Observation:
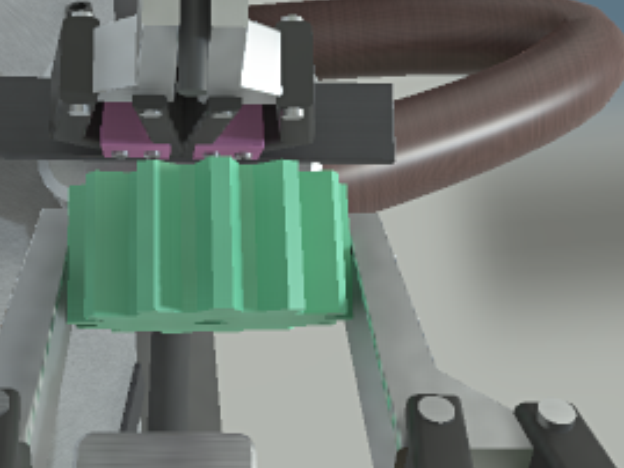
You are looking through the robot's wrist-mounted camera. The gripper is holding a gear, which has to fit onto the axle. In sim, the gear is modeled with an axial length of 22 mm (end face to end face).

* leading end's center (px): (207, 190)
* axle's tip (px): (192, 92)
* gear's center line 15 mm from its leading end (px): (209, 280)
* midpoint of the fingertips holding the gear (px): (209, 246)
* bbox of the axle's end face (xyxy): [178, 88, 207, 96]
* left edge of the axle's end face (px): (177, 92)
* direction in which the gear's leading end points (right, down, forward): [-0.02, -0.96, 0.27]
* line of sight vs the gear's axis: 77 degrees
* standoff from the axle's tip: 16.5 mm
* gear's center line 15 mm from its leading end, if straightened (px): (206, 280)
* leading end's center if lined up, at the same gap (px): (192, 188)
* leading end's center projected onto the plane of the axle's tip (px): (208, 95)
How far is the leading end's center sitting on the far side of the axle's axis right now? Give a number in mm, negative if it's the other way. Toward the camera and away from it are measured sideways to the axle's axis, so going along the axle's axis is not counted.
1.7
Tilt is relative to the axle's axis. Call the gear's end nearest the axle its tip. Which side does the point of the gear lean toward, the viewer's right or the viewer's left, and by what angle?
The viewer's left, 2°
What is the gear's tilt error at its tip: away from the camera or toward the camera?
The tip is off by 4° away from the camera.
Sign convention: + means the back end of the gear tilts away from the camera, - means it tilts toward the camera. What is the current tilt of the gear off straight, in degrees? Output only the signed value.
-4
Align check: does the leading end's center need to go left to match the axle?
yes
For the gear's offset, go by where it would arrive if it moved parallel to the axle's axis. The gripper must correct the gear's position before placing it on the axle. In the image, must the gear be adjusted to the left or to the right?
To the left
